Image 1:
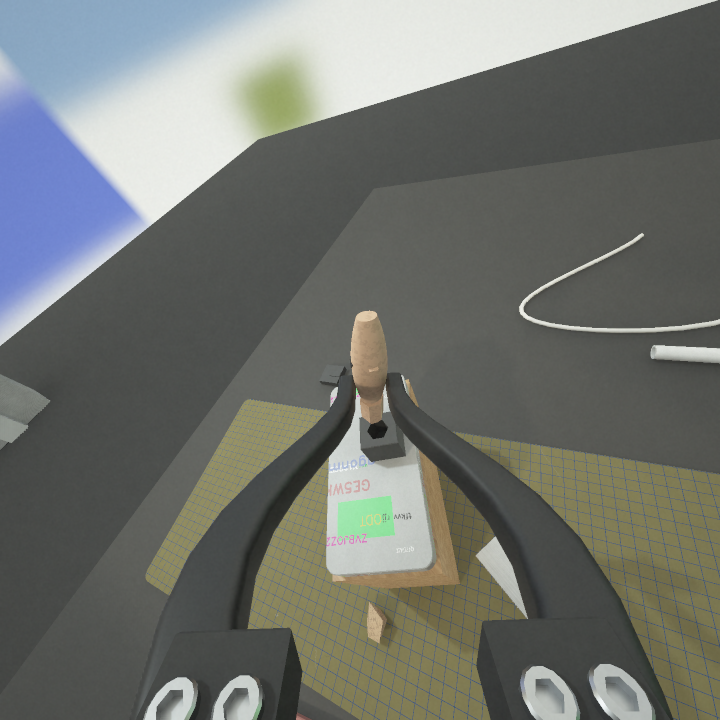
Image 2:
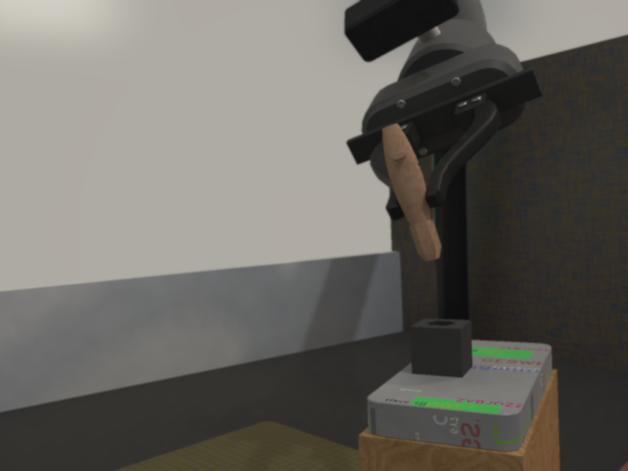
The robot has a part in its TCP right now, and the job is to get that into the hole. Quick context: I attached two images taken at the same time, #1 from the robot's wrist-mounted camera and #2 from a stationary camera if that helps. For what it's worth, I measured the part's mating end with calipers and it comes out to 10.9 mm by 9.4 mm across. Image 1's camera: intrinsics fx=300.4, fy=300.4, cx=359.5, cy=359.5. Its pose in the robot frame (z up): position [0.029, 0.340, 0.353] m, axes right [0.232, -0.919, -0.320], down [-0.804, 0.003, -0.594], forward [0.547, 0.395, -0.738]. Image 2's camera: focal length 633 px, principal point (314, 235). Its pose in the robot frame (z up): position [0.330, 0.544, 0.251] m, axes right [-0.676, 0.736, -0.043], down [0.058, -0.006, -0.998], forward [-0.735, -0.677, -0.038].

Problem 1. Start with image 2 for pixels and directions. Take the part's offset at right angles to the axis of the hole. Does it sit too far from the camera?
Yes.
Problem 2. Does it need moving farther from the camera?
No.
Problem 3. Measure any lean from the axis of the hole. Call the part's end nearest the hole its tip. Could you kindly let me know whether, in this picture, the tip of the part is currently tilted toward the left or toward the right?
The tip is tilted toward the right.
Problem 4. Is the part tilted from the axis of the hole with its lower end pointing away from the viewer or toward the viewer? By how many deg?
Toward, 1°
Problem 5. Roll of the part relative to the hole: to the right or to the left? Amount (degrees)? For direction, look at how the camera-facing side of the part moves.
Right, 15°
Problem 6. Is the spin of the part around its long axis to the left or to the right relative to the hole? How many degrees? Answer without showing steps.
Right, 15°
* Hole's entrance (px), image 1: (377, 429)
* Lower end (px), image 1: (372, 418)
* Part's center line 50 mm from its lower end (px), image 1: (368, 343)
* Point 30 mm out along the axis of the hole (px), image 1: (360, 403)
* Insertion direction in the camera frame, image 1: [0.32, 0.59, 0.74]
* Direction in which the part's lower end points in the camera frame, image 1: [0.07, 0.68, 0.73]
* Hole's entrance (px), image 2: (441, 323)
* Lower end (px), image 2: (432, 259)
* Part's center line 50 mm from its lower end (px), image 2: (398, 153)
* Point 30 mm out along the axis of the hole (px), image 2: (438, 254)
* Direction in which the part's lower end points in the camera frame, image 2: [0.30, 0.95, -0.02]
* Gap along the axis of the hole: 27.0 mm
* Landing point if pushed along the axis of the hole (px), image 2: (434, 319)
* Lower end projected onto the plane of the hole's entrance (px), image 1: (387, 440)
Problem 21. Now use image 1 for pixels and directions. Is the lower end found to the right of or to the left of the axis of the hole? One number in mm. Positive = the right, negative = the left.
5.1
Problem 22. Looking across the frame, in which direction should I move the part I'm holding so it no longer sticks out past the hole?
To the left.
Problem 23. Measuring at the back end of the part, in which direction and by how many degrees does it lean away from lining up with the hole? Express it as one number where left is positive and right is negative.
-15°
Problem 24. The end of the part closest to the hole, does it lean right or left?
It leans left.
